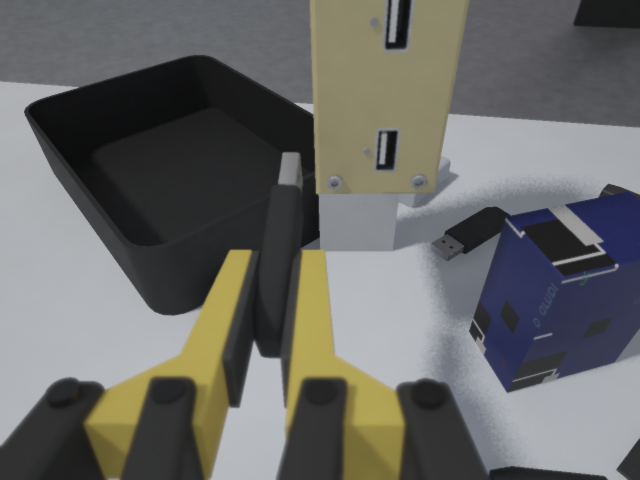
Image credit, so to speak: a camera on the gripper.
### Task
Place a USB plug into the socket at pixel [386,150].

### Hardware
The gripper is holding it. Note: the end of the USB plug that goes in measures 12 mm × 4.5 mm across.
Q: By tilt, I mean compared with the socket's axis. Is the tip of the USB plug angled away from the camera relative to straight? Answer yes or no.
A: no
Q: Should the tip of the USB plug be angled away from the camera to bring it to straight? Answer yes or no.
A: yes
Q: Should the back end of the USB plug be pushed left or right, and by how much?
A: Right, 4°
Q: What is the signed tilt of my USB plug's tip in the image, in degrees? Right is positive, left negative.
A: 4°
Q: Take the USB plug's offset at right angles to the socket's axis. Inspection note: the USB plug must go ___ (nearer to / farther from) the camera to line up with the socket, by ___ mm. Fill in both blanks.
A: Nearer to, 0.9 mm
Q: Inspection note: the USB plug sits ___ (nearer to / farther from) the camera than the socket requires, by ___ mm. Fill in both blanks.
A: Farther from, 0.9 mm
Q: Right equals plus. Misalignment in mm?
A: -25.4 mm
